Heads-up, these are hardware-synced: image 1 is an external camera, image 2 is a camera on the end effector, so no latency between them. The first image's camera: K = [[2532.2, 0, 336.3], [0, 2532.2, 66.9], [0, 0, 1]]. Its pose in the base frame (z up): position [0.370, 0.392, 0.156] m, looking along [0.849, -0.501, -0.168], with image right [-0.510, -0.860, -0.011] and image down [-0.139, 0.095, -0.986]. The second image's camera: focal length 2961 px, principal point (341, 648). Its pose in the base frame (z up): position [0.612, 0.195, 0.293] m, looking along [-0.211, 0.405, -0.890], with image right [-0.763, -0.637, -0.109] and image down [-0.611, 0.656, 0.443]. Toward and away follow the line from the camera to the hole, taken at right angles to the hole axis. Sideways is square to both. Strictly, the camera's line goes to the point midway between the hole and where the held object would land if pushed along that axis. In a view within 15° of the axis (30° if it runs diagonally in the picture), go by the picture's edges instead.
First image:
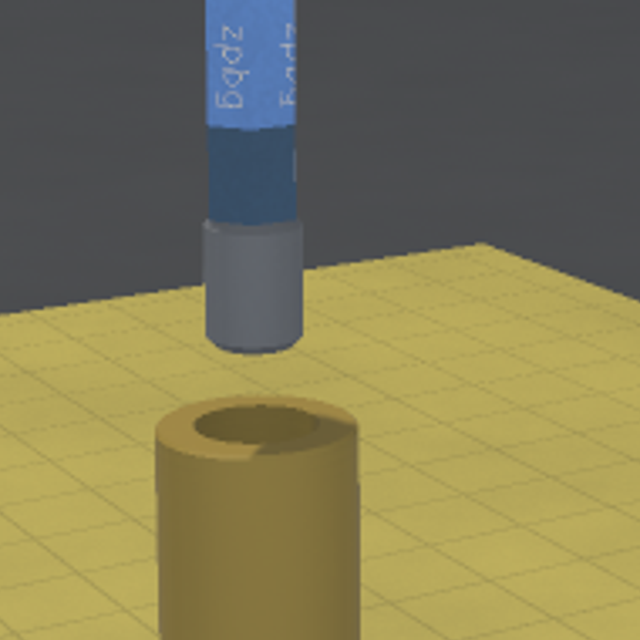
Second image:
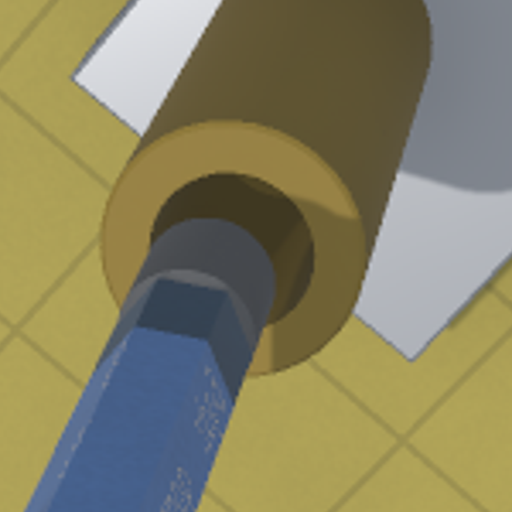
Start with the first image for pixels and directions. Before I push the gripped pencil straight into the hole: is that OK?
Yes. It's lined up and straight, so push it straight in.
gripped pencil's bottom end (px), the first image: (254, 343)
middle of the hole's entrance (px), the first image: (256, 424)
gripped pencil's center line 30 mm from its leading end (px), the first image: (250, 53)
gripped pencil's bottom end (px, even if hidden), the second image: (210, 277)
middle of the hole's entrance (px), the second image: (231, 253)
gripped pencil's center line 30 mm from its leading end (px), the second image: (145, 430)
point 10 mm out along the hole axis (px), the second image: (212, 297)
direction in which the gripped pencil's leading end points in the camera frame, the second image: [0.10, -0.45, 0.89]
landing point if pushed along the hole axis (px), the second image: (226, 242)
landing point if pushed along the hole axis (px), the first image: (256, 421)
